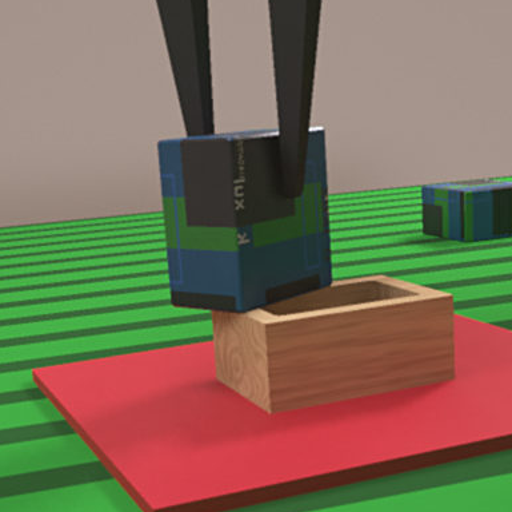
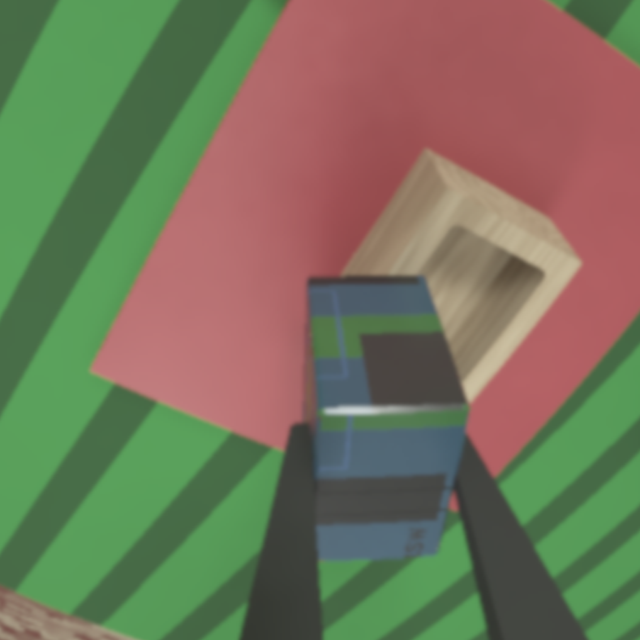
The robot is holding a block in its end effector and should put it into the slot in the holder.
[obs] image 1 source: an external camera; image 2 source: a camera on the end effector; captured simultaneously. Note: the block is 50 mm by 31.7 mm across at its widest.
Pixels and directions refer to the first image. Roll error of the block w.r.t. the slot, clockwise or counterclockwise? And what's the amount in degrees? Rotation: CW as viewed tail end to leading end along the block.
Counterclockwise, 29°
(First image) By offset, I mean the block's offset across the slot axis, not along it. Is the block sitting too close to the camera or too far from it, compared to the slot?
Too far
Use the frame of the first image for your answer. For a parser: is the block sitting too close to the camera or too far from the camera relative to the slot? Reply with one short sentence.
It is too far from the camera.
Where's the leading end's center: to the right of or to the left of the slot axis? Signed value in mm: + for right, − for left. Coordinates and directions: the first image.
-25
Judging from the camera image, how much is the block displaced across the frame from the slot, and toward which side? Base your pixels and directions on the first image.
25 mm toward the left
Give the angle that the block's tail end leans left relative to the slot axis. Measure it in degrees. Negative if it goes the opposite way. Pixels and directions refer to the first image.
0
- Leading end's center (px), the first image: [253, 296]
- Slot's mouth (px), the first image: [328, 297]
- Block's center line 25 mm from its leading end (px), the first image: [248, 222]
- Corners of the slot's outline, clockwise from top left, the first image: [237, 299], [373, 280], [422, 294], [276, 316]
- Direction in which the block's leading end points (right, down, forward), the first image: [0.07, 0.97, 0.23]
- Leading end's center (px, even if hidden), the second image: [360, 351]
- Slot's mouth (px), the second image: [449, 321]
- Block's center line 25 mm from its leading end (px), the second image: [370, 409]
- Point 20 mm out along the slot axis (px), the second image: [465, 364]
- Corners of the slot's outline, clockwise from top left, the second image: [454, 221], [549, 272], [443, 405], [349, 366]
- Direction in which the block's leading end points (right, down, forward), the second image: [0.00, -0.41, 0.91]
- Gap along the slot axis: 0 mm
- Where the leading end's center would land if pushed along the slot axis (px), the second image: [360, 350]
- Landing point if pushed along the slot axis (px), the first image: [254, 297]
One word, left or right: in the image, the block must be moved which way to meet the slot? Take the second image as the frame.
right
